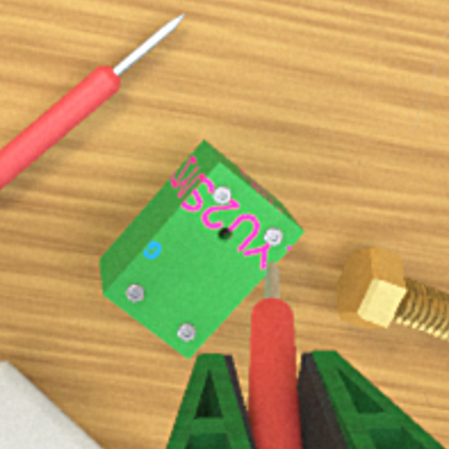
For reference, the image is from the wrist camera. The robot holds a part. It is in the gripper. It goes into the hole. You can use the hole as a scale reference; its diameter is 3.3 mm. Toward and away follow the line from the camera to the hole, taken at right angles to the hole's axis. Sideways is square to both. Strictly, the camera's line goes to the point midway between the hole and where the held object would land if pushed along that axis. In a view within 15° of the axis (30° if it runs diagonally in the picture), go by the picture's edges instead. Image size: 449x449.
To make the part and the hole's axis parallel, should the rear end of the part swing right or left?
right
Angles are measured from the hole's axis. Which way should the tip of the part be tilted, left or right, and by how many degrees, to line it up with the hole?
Left, 13 degrees
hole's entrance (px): (225, 234)
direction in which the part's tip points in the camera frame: [0.19, -0.25, 0.95]
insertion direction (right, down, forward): [-0.05, -0.21, 0.98]
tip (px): (271, 261)
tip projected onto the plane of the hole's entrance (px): (250, 228)
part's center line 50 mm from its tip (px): (273, 401)
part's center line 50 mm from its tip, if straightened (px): (353, 390)
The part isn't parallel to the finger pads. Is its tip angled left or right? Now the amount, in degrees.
right, 14°
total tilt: 14°
